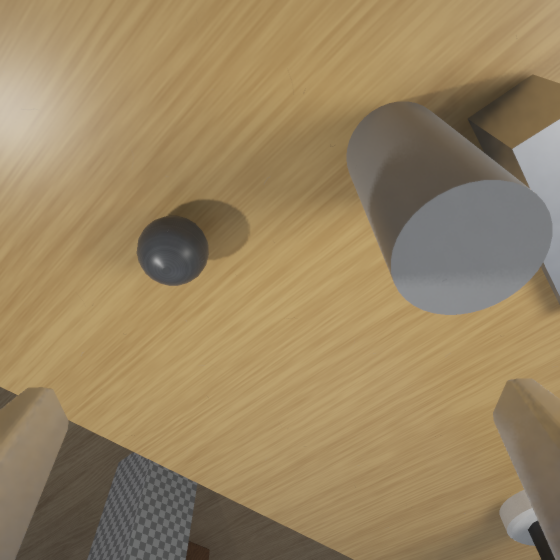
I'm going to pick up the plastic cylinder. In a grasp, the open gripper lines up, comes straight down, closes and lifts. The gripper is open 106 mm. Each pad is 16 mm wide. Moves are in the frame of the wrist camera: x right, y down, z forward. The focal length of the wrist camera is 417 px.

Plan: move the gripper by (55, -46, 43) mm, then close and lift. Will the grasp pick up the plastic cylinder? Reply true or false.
true

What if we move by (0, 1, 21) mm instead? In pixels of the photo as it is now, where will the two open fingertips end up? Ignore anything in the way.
(99, 389) and (461, 382)

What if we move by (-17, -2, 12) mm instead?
(19, 384) and (412, 377)

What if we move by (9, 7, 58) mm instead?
(164, 377) and (442, 372)

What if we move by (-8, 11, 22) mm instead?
(70, 419) and (432, 412)

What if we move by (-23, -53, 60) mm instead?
(83, 221) and (358, 216)

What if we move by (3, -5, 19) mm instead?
(105, 366) and (475, 360)

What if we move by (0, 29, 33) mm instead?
(115, 466) and (445, 459)
